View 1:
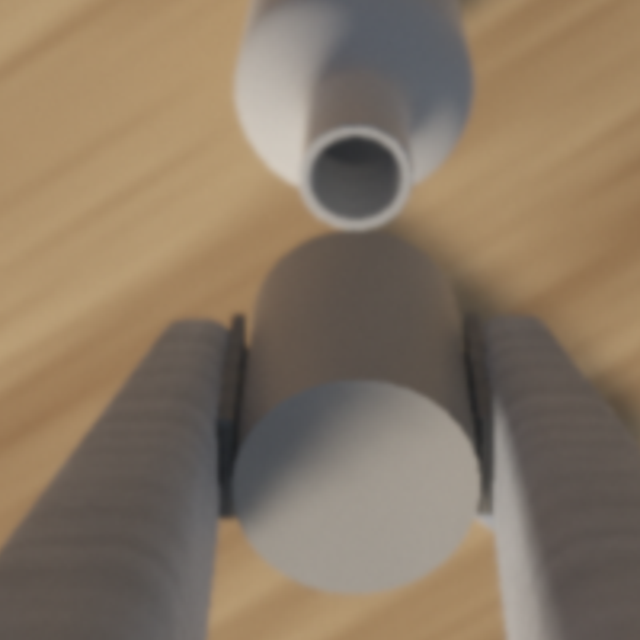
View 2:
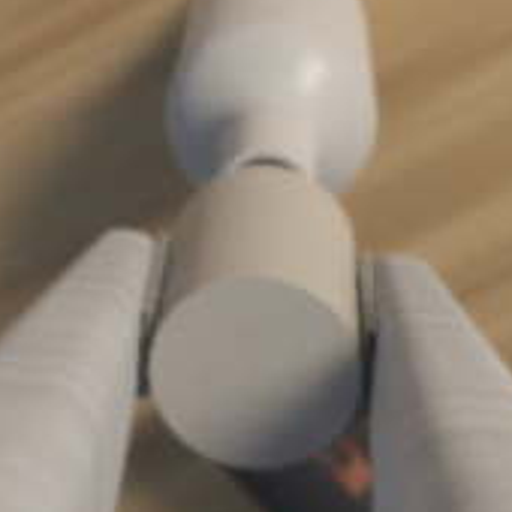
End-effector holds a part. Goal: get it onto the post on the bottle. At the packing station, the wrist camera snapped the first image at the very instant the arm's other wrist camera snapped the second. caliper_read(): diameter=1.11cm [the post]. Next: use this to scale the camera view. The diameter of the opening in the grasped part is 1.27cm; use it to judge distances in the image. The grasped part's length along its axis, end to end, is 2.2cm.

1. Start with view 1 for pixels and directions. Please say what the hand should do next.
Move the part 3.7 mm towards the camera. Then slide it straight on.
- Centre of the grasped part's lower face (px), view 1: (355, 320)
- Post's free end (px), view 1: (355, 178)
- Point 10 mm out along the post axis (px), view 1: (356, 226)
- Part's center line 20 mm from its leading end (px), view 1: (356, 468)
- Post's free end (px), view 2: (265, 195)
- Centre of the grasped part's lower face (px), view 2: (263, 247)
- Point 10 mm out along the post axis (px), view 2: (262, 236)
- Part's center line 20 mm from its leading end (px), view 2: (256, 358)
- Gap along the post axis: 19.8 mm
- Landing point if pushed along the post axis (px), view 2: (269, 164)
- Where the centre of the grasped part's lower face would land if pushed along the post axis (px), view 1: (354, 213)
